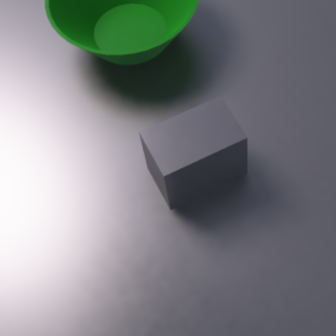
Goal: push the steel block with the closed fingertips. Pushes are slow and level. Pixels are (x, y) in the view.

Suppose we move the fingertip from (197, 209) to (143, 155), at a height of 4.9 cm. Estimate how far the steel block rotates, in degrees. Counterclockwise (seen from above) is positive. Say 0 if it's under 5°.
-37
